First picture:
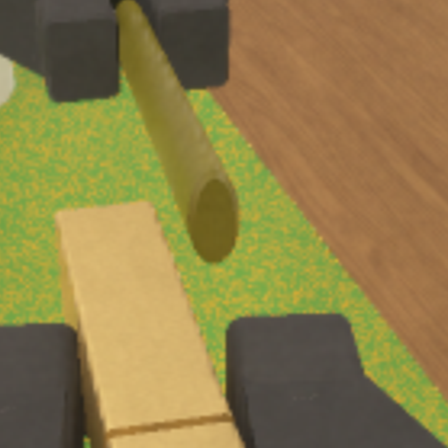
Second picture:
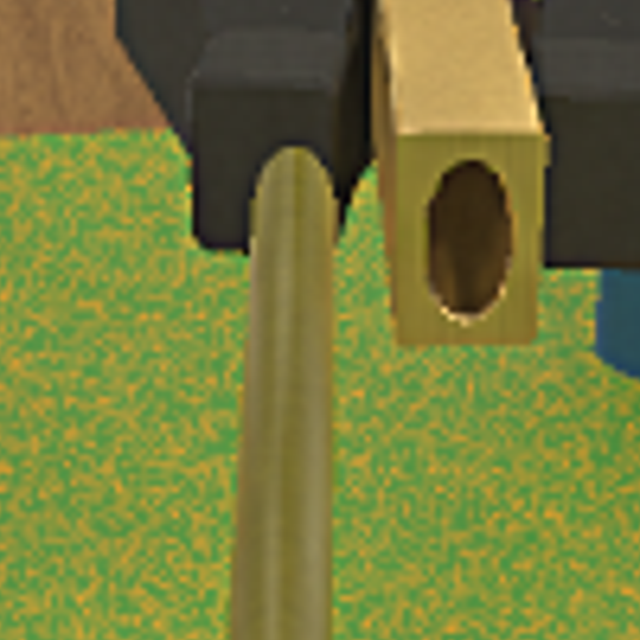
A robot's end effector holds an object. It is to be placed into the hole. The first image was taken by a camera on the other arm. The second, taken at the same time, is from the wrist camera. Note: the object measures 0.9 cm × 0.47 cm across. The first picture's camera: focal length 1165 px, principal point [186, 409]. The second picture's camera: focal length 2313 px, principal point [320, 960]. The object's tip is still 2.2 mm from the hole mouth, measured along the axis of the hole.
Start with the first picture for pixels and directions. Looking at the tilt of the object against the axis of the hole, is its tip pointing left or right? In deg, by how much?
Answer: 0°

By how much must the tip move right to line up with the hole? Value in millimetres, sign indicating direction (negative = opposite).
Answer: -10

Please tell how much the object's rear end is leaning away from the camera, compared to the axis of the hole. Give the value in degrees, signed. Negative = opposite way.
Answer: 6

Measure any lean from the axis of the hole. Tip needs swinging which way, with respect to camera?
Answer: Away from the camera.

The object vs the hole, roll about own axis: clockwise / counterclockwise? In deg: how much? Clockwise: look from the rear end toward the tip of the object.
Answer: 0°
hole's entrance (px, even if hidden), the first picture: [108, 271]
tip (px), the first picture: [215, 220]
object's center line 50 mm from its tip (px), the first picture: [142, 61]
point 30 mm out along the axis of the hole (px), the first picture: [67, 125]
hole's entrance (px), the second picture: [468, 242]
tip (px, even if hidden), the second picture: [295, 218]
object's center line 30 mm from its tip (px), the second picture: [283, 539]
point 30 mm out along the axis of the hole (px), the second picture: [515, 502]
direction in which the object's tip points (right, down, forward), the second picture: [0.01, -0.72, 0.69]
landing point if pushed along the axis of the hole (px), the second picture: [294, 202]
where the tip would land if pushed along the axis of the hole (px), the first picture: [220, 233]
